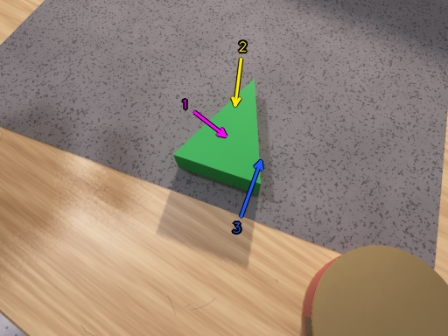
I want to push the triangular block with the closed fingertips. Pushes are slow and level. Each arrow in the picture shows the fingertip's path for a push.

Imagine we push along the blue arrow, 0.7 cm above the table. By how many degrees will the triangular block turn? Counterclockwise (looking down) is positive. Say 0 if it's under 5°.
28
